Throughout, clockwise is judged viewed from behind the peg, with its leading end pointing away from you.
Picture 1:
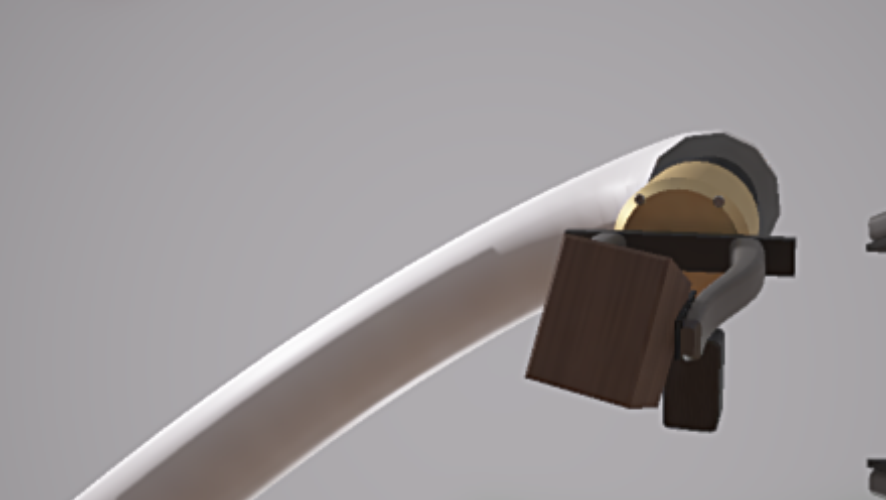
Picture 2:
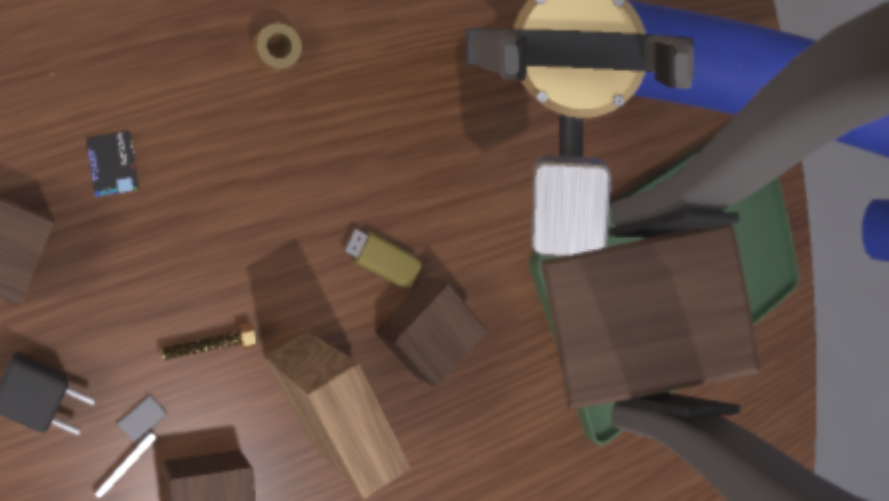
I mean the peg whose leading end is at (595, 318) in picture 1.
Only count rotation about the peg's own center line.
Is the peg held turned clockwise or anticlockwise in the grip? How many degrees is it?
11 deg anticlockwise
